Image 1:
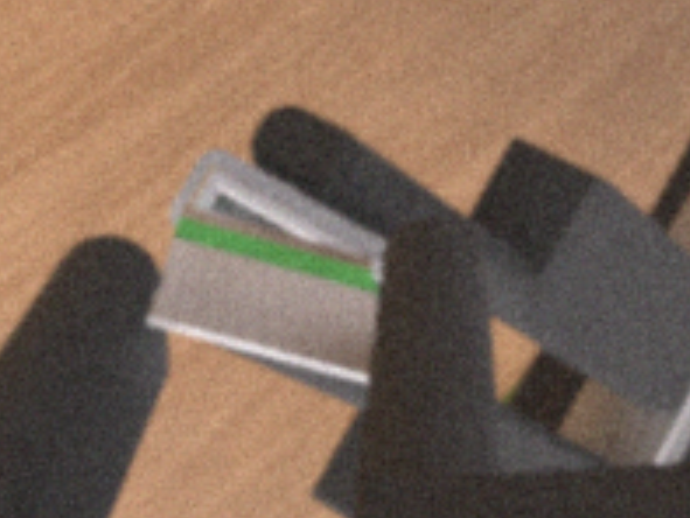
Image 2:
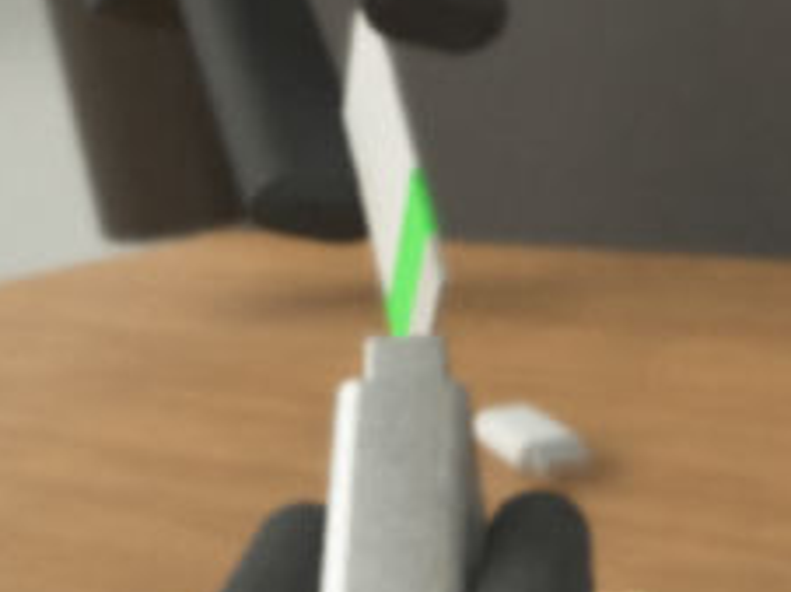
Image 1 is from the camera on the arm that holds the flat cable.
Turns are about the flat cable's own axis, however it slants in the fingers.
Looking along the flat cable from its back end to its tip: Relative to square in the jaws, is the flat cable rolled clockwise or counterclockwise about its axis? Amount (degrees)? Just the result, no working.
Clockwise, 21 degrees

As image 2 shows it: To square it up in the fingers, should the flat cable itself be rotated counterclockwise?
No

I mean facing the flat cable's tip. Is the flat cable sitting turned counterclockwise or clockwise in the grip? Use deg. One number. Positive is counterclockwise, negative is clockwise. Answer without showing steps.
21

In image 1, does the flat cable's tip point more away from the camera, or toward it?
Away
